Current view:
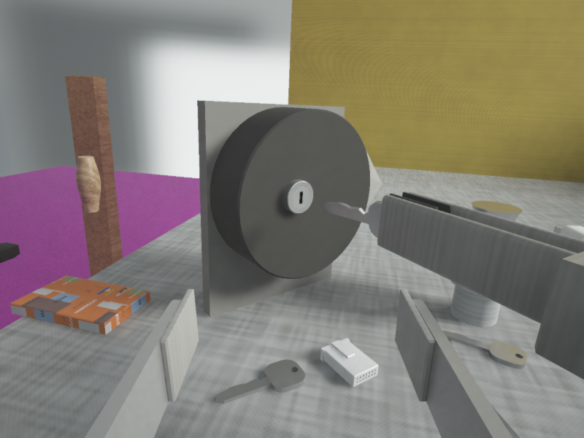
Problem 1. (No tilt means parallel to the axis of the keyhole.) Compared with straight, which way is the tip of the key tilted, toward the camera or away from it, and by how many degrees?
Toward the camera, 7°

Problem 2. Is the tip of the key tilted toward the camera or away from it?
toward

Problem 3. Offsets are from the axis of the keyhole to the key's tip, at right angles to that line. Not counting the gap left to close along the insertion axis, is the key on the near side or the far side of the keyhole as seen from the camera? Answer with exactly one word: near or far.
near

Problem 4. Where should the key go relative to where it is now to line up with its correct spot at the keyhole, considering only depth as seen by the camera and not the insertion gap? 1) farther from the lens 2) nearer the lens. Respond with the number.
1

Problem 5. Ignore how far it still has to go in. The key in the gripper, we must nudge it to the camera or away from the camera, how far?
Away from the camera, 2 mm.

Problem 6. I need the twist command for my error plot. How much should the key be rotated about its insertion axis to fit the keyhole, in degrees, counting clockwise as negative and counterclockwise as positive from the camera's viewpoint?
-15°

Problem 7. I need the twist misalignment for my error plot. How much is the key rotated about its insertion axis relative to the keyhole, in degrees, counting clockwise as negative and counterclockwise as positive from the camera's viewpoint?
15°

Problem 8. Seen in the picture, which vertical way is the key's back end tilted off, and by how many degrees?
Up, 3°

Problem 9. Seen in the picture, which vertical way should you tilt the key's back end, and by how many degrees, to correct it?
Down, 3°

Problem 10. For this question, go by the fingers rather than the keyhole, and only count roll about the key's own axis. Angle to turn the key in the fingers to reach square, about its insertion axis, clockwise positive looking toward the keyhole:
+15°

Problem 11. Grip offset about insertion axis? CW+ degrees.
-15°

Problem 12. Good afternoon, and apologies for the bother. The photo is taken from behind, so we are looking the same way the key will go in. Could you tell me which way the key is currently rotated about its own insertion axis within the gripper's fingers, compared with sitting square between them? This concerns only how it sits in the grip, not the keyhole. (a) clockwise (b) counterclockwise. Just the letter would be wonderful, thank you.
b
